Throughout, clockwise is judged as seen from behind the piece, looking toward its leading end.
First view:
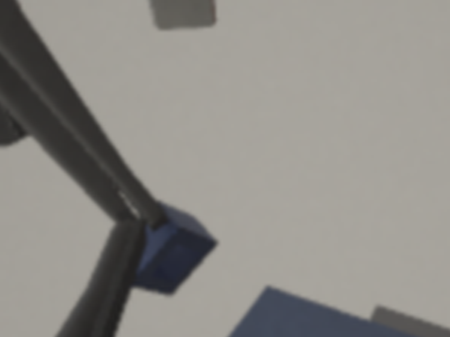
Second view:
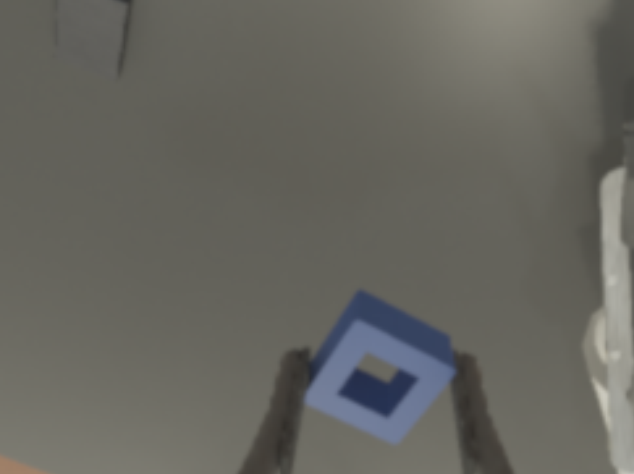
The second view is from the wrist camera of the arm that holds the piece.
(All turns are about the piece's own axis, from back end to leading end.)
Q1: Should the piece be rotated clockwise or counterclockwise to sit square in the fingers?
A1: counterclockwise
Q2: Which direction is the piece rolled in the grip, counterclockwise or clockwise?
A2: clockwise
